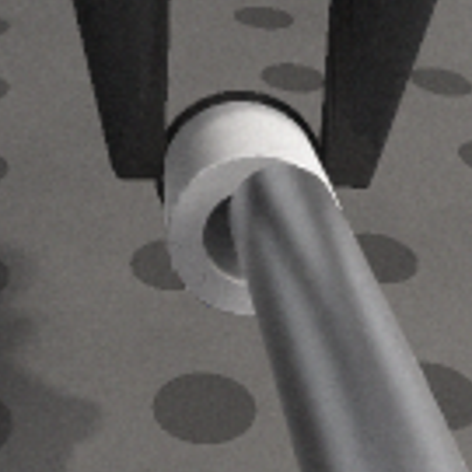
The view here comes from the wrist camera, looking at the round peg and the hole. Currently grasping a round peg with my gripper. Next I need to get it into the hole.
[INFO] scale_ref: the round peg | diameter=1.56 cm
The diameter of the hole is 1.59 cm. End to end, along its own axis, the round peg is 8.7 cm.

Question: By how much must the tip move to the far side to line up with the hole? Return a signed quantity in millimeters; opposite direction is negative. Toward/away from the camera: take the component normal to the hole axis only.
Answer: +4.3
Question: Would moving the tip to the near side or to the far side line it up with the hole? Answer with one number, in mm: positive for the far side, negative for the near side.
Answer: +4.3
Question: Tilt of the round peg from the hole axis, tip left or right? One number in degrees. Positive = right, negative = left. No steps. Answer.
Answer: -2
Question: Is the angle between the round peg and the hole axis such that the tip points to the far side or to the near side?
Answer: Near side
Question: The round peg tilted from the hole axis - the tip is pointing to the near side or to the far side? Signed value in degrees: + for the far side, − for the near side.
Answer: -4
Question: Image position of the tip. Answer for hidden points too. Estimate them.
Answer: (280,211)
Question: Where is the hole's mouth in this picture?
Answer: (255,238)
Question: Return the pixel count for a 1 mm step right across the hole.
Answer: 6.7
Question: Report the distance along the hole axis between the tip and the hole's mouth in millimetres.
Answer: 2.8 mm
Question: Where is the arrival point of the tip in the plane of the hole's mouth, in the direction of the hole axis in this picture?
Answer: (278,204)
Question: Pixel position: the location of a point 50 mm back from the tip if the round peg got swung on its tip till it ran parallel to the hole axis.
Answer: (332,375)
